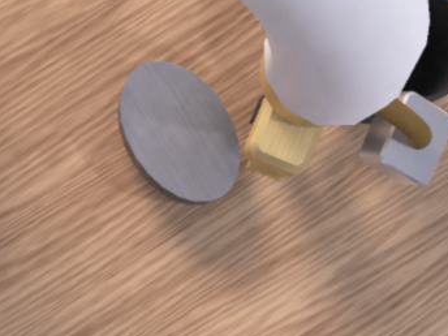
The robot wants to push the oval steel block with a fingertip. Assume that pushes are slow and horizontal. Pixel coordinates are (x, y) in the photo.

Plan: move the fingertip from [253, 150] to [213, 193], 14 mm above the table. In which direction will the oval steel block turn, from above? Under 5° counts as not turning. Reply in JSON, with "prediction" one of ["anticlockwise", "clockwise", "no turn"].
{"prediction": "clockwise"}
